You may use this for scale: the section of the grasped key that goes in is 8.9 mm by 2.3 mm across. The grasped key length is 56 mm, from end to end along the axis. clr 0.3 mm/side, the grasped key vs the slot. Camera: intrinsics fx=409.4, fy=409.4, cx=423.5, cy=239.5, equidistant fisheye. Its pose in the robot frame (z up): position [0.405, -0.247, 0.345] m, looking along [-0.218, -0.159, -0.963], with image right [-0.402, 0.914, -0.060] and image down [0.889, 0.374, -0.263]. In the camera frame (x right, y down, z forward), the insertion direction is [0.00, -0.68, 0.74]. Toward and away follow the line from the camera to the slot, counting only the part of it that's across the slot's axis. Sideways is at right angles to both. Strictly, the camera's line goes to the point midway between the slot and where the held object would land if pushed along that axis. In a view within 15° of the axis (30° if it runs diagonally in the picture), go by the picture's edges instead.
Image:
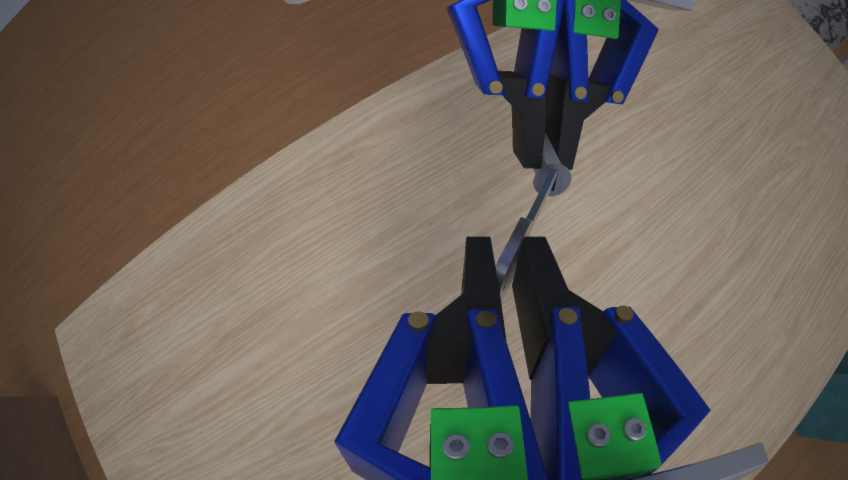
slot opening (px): (552, 180)
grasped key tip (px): (554, 172)
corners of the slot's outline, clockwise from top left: (551, 169), (558, 169), (553, 190), (546, 190)
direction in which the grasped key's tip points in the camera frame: [0.49, -0.72, 0.49]
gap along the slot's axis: 1 mm
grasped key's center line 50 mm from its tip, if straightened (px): (596, 274)
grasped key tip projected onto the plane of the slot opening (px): (553, 170)
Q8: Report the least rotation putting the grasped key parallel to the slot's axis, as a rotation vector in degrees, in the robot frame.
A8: [-10, -16, 26]
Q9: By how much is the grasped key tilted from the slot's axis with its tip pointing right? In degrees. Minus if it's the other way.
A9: 32
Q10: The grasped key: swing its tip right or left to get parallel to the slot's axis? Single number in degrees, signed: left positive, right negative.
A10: 32
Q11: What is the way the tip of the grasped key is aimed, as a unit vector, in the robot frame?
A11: [-0.95, 0.10, -0.31]
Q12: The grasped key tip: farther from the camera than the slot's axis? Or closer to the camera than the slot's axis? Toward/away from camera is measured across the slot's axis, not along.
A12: closer
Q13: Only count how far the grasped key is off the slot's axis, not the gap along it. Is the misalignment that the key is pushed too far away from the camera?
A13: No
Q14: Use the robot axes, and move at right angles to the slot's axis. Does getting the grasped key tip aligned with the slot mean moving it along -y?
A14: no
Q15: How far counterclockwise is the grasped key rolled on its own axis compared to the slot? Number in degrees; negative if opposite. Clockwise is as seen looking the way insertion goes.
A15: 0
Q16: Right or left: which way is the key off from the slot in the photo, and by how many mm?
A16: Right, 2 mm
